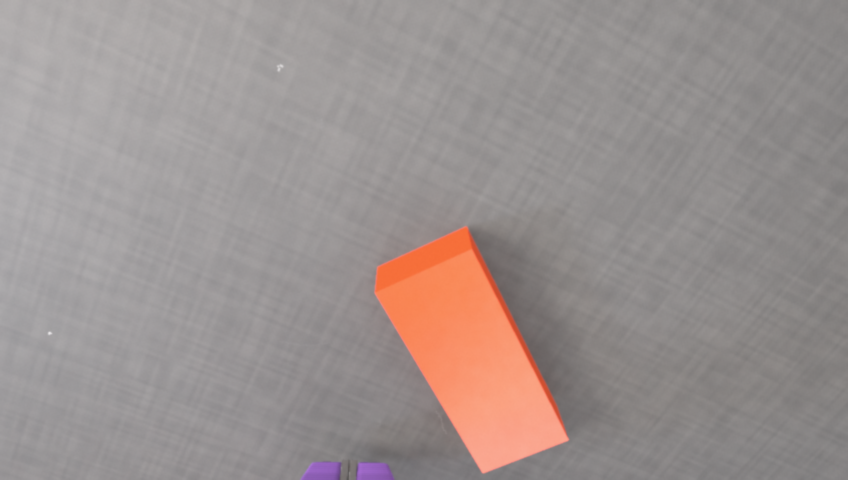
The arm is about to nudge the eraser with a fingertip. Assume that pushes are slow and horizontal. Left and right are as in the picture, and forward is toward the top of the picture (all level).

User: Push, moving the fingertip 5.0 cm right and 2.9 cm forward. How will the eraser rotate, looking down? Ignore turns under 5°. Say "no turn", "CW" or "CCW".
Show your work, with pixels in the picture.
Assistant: The push goes from [350, 475] to [578, 369].
In the picture, it goes mostly right.
The center of mass is at [475, 355].
The push's line passes below the center of mass.
Pushing right, below the center of mass, turns it counterclockwise.
Answer: CCW
